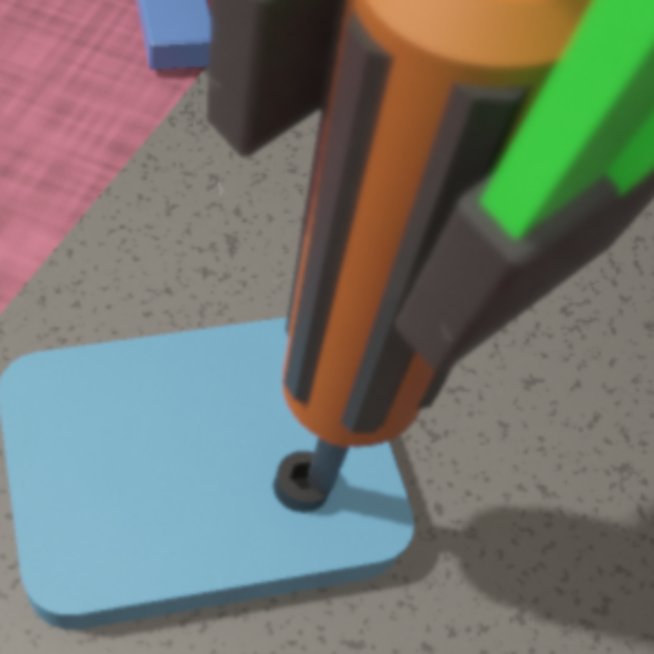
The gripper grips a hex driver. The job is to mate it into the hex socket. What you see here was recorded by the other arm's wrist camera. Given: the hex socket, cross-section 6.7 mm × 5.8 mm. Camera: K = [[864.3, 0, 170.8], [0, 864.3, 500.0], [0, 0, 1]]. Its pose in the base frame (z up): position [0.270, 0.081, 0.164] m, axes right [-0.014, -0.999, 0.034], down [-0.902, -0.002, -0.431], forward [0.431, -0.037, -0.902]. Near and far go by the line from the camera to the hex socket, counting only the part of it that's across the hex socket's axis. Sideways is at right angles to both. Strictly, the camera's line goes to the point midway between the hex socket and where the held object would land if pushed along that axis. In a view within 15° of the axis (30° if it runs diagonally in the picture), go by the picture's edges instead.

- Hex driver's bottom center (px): (321, 480)
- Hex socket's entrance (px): (305, 475)
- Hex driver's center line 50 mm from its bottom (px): (367, 340)
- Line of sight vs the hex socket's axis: 29°
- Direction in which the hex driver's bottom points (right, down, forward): [0.03, 0.37, 0.93]
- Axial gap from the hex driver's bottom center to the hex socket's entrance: 0.3 mm
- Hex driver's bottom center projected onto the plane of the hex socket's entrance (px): (321, 481)
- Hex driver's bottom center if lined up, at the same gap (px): (305, 474)
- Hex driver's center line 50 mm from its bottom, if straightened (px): (388, 320)
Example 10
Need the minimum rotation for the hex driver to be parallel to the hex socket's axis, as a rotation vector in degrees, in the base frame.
[4, 4, 0]
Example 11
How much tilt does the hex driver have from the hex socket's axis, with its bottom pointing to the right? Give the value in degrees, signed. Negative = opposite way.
2
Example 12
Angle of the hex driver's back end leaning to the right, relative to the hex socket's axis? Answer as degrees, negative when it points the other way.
-2
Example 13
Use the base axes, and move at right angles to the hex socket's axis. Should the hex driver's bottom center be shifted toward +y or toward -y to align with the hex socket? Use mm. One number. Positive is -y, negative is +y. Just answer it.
-2.9
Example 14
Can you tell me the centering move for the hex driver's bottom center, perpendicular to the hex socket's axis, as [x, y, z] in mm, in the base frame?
[1.2, 2.9, 0.0]
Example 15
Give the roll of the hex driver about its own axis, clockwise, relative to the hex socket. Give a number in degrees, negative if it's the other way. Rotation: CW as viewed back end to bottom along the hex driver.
-7
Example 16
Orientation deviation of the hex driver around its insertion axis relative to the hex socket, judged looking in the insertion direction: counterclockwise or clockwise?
counterclockwise
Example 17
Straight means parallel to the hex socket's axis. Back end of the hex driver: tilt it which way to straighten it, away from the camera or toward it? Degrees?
Away from the camera, 5°
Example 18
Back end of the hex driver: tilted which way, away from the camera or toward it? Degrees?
Toward the camera, 5°
